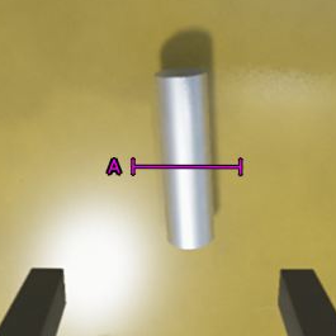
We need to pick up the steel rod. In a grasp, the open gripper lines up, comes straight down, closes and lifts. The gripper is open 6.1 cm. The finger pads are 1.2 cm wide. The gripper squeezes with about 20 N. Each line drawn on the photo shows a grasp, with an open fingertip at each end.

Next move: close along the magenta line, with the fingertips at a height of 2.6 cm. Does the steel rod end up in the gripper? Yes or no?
No
